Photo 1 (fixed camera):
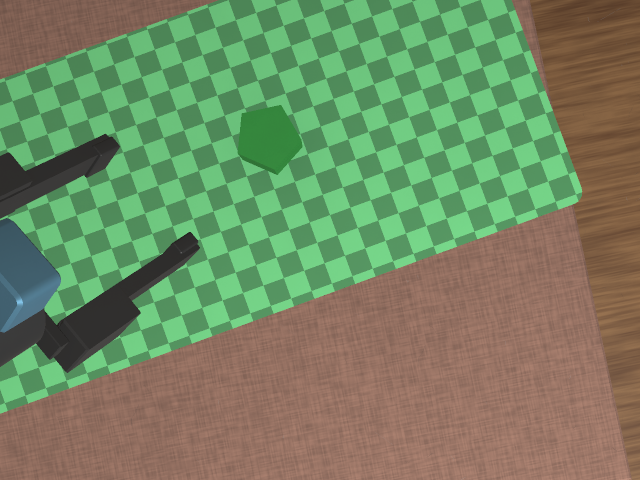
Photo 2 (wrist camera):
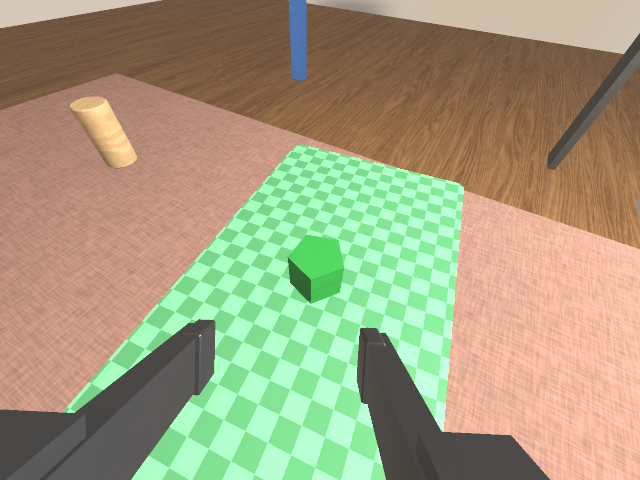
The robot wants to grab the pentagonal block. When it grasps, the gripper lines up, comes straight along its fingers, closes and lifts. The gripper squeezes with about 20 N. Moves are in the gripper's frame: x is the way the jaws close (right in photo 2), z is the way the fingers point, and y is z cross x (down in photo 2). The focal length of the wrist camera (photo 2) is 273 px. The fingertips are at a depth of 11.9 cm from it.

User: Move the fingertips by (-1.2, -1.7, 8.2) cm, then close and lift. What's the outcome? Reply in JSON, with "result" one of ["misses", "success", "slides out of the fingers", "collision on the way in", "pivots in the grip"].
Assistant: {"result": "collision on the way in"}
